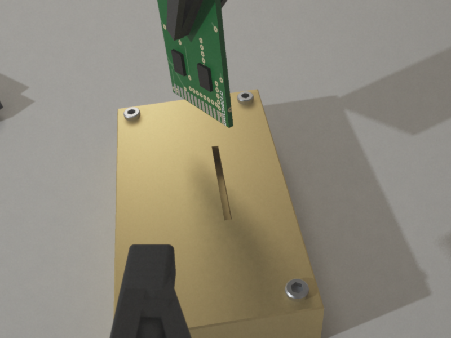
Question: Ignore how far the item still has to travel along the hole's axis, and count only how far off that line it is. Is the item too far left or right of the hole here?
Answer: left

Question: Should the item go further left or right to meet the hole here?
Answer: right

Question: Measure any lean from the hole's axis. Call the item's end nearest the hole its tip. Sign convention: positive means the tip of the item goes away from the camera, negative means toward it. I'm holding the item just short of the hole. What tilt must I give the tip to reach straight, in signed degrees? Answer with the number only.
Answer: 8.8

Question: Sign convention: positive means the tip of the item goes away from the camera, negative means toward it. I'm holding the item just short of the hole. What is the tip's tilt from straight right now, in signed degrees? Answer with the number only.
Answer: -8.8

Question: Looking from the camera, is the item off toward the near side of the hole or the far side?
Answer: Far side

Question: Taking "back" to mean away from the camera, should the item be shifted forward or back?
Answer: forward

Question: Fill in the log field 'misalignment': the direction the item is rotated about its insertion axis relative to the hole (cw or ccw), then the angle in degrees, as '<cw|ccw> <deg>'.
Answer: ccw 29.3

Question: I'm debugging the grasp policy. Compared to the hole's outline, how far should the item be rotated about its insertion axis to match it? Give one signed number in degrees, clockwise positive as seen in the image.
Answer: 29.3°

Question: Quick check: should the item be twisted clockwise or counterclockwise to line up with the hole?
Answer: clockwise
